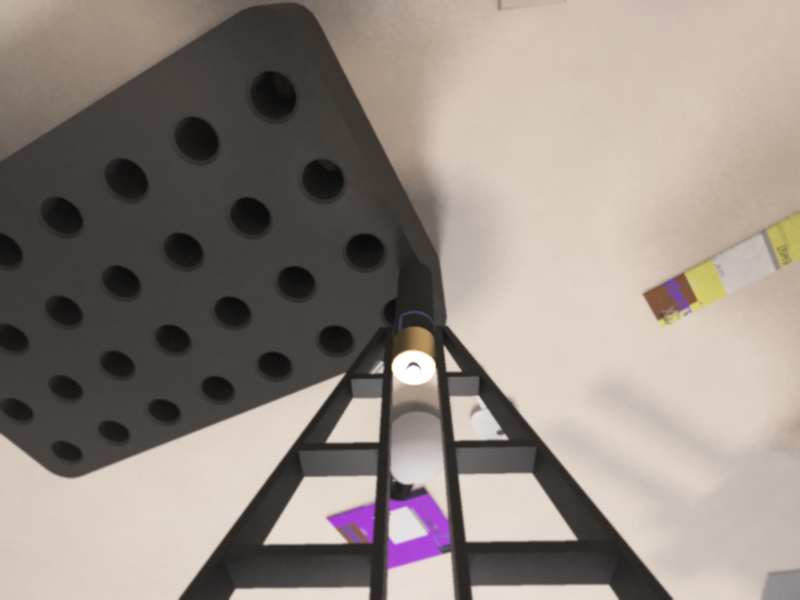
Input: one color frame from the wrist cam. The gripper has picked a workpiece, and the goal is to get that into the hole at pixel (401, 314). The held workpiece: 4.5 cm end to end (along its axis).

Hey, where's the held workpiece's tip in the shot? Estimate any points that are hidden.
[415, 276]

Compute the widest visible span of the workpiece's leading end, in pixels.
33 px

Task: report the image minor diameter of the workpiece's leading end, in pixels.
28 px

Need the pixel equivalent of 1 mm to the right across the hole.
3.1

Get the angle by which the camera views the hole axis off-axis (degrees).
33.3 deg

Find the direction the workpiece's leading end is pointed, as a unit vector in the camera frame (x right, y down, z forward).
[0.03, -0.53, 0.85]

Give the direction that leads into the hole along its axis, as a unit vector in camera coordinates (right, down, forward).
[0.01, -0.53, 0.85]

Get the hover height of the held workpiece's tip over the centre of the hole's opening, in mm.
1.6 mm

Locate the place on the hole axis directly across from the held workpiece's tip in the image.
[401, 317]

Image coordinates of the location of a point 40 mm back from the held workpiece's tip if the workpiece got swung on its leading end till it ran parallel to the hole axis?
[418, 357]

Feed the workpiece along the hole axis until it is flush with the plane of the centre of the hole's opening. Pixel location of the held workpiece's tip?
[415, 274]

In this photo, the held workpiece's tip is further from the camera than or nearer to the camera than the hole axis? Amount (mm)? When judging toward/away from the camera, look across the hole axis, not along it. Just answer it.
Nearer, 14.9 mm

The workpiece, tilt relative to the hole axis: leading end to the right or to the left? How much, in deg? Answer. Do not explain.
Right, 1.5 deg

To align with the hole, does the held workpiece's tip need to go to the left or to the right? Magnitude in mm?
Left, 4.5 mm

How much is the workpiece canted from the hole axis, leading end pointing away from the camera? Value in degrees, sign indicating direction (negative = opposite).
-0.1
